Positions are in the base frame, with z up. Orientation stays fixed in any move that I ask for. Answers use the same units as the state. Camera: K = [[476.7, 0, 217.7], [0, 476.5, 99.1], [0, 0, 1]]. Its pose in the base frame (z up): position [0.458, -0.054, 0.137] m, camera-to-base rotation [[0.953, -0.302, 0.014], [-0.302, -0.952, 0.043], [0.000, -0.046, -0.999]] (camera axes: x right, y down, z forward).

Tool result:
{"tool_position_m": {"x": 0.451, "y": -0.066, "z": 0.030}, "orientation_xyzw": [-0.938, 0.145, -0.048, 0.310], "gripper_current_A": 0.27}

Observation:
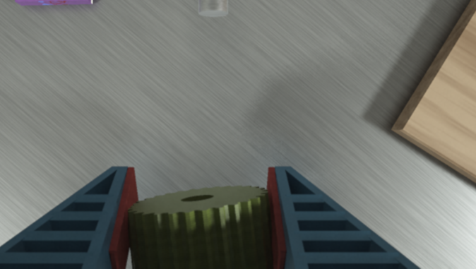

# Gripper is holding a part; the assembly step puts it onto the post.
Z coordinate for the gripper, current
0.030
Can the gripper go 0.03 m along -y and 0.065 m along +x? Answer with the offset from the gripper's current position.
{"x": 0.065, "y": -0.030, "z": 0.000}
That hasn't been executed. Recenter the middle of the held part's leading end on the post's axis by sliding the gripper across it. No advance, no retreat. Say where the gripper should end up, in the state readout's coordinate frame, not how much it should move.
{"x": 0.454, "y": -0.067, "z": 0.036}
